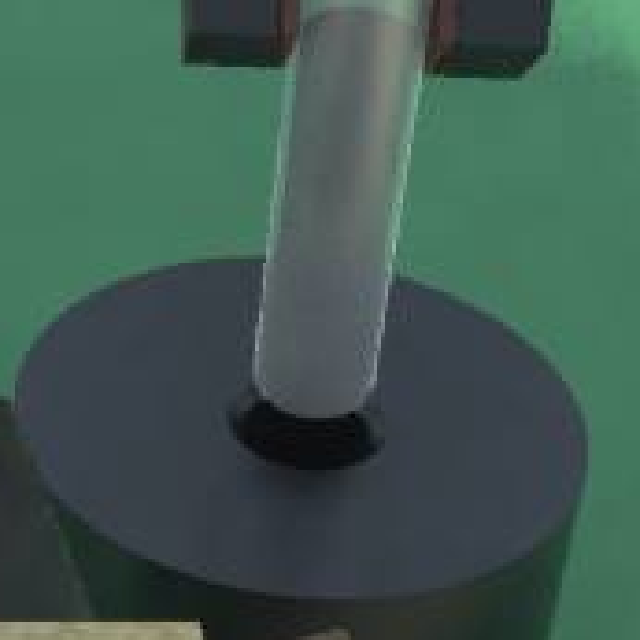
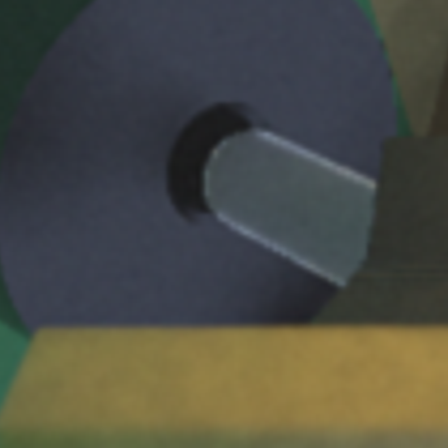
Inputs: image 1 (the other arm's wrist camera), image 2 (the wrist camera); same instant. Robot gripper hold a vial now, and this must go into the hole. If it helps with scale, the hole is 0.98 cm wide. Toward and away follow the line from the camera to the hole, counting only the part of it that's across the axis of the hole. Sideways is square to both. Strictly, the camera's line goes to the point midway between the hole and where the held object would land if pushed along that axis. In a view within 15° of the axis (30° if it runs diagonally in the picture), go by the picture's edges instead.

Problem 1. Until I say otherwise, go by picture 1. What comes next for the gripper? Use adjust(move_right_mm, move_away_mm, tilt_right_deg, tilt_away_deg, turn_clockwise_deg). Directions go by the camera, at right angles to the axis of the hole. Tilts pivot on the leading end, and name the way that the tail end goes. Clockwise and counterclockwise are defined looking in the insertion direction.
adjust(0.0, 0.0, 0, 0, 0)
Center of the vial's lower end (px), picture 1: (312, 385)
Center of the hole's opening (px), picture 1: (307, 421)
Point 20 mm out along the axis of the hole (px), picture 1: (338, 190)
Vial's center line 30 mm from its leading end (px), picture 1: (361, 19)
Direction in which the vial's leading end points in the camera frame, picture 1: [0.00, 0.80, 0.60]
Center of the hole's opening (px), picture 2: (221, 164)
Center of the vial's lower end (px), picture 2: (241, 175)
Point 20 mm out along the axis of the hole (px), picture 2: (355, 232)
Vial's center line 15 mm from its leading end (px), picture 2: (343, 225)
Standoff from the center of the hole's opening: 0.33 cm
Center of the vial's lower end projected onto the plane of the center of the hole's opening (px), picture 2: (221, 164)
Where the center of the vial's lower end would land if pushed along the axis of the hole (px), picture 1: (307, 421)
